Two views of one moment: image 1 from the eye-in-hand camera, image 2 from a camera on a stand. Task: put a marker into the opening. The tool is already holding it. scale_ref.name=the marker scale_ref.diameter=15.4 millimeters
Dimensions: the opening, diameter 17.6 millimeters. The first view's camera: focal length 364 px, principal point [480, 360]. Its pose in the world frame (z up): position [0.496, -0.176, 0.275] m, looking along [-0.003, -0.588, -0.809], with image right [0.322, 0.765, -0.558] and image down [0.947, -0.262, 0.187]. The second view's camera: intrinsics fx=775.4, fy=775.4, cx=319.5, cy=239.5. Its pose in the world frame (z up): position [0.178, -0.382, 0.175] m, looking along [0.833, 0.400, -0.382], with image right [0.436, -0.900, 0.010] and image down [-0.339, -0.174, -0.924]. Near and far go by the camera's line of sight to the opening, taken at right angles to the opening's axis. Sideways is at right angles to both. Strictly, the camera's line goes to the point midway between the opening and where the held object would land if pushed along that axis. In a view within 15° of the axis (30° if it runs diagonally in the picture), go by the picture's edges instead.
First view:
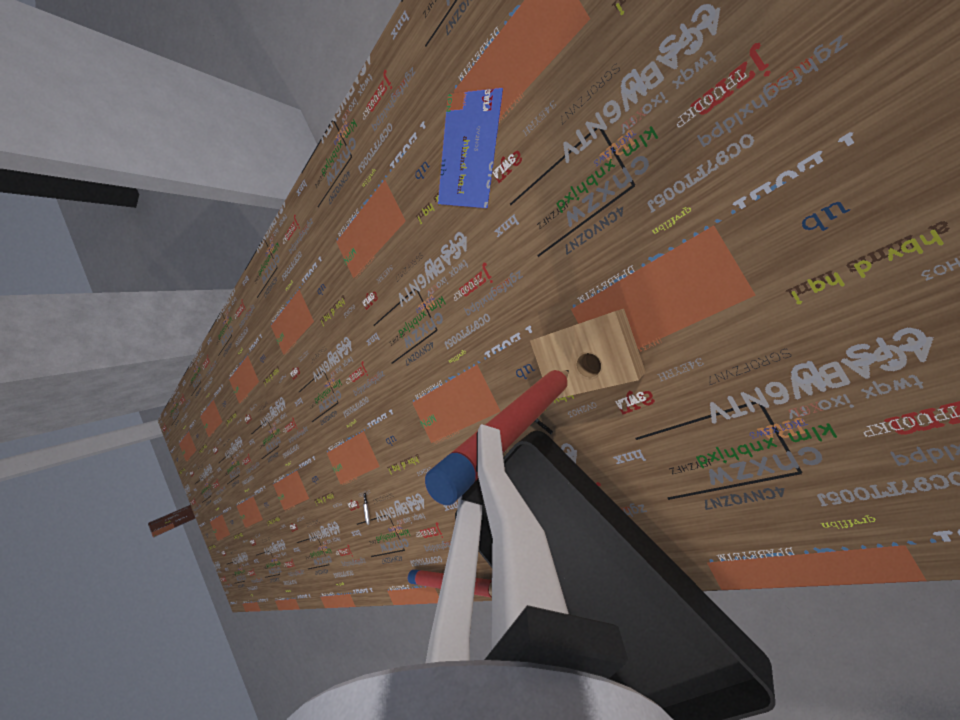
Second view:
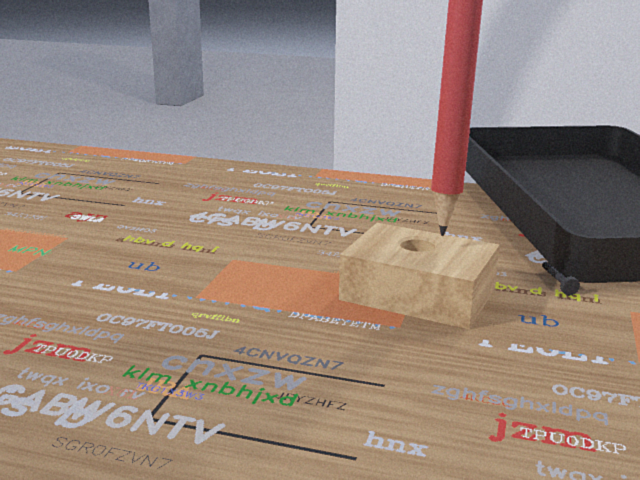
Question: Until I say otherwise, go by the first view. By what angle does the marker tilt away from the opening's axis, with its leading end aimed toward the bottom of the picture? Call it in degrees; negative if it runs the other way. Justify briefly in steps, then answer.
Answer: Leading end at [567, 370]
50 mm back along its center line: [540, 395]
If it were straight, that would be at [537, 388]
The difference has a component of 7.9 px toward the bottom of the picture
At about 1.68 px/mm, that's 7.9 / 1.68 = 4.7 mm
Its back end leans asin(4.7 / 50) = 5° that way, so its leading end points toward the top of the picture
So: -5
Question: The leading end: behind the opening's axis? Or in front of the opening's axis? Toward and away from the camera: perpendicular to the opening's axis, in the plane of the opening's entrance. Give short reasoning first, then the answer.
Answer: The first view: leading end at [567, 370], opening at [588, 365]
The second view: leading end at [442, 235], opening at [417, 243]
Let g be the gap along the axis, d the offset away from the first view's camera, and s the offset downward in the first view
s ≈ -4.4 mm
In the first view it looks 13.6 mm out along the axis: 0.36 g + 0.93 d + 0.02 s = 13.6
In the second view it looks 4.6 mm out along the axis: 0.92 g - 0.02 d + 0.38 s = 4.6
Solving: g = 7.1 mm, d = 12.0 mm
So: behind
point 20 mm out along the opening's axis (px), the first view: [578, 371]
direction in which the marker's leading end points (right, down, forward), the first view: [0.52, -0.28, 0.81]
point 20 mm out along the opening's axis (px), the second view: [420, 206]
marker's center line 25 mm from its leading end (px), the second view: [447, 186]
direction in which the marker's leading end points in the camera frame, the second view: [-0.05, 0.95, 0.30]
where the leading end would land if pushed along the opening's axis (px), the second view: [441, 249]
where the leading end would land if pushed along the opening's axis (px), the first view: [571, 368]
